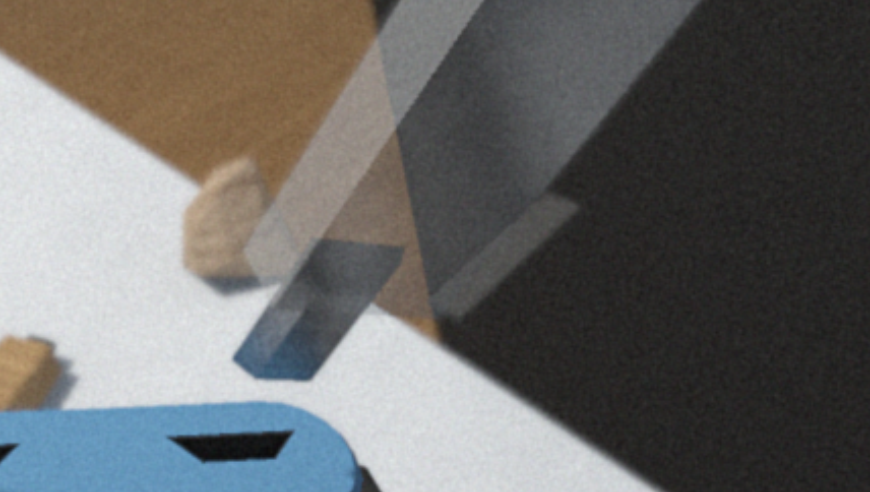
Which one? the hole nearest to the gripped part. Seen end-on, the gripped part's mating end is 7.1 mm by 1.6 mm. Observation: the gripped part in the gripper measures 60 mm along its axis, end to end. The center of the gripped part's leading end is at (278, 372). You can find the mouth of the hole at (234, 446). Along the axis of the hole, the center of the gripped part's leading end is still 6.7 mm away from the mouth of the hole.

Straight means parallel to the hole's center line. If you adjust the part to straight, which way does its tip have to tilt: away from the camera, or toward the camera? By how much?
Toward the camera, 4 degrees
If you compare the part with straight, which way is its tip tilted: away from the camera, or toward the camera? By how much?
Away from the camera, 4 degrees
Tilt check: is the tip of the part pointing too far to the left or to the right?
left
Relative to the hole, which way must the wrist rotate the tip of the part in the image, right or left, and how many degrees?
Right, 21 degrees
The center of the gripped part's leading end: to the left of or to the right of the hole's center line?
Right
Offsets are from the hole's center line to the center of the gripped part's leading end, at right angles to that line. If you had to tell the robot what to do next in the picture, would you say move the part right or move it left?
I'd say move it left.
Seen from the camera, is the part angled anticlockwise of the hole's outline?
Yes
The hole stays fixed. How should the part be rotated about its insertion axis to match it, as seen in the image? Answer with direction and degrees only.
clockwise 11 degrees
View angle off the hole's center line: 47°
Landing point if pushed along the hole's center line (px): (268, 447)
